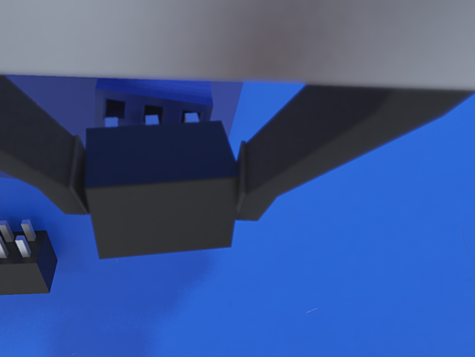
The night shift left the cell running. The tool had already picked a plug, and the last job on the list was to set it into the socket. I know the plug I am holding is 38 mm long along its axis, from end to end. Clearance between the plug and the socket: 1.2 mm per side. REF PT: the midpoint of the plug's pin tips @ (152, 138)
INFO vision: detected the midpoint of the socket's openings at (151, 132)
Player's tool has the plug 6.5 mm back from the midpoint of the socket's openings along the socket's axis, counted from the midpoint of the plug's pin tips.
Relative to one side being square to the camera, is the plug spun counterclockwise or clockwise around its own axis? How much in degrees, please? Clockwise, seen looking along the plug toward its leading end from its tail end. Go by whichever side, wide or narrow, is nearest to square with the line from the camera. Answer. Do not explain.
6 deg clockwise

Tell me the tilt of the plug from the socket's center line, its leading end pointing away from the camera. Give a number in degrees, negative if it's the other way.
-1

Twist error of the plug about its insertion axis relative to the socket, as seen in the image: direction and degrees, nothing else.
counterclockwise 8°

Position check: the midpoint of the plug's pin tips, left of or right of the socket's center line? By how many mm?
0.5 mm right

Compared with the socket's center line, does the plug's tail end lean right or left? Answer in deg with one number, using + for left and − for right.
-7

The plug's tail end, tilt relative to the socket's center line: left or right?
Right

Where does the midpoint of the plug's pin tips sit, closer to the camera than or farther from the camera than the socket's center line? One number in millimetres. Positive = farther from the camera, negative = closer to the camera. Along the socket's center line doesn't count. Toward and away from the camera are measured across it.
-2.0

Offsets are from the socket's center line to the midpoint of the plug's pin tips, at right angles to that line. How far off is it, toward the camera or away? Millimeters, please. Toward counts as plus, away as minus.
+2.0 mm
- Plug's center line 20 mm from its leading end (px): (158, 177)
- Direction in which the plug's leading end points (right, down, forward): [-0.14, -0.74, 0.66]
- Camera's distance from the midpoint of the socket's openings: 14.6 cm
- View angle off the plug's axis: 33 deg
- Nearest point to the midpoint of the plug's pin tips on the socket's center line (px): (150, 143)
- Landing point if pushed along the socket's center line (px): (153, 127)
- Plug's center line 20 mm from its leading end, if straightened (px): (150, 176)
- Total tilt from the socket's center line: 7 deg
